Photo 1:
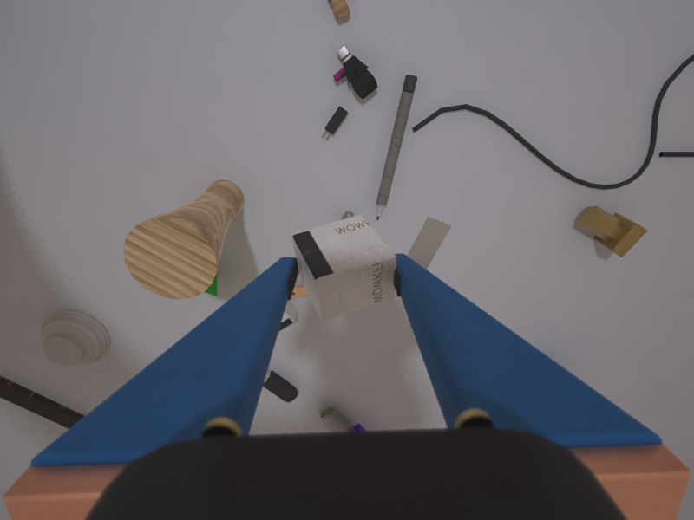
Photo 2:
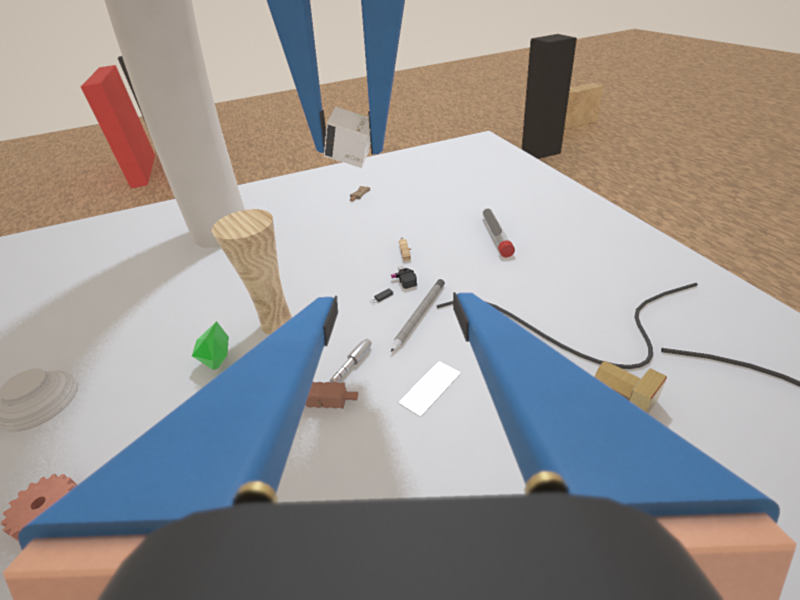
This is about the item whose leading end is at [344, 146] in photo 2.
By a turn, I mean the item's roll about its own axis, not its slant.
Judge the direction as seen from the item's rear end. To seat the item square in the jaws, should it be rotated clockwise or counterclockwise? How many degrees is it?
Clockwise, 21 degrees

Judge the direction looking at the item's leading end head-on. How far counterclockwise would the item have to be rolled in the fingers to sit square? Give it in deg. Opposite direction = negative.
21

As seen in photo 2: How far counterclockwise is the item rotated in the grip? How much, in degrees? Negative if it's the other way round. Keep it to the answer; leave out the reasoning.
-21

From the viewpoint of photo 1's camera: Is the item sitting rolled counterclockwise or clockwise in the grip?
Counterclockwise

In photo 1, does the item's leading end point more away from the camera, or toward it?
Away
